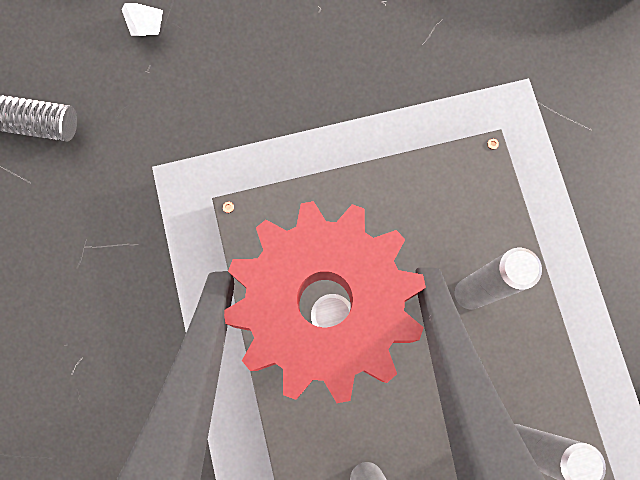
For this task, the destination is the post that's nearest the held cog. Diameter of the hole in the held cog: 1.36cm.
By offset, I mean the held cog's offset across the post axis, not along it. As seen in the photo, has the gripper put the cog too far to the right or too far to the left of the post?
It has put it too far to the left.
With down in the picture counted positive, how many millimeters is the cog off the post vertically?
-2.2 mm
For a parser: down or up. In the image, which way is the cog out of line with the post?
up
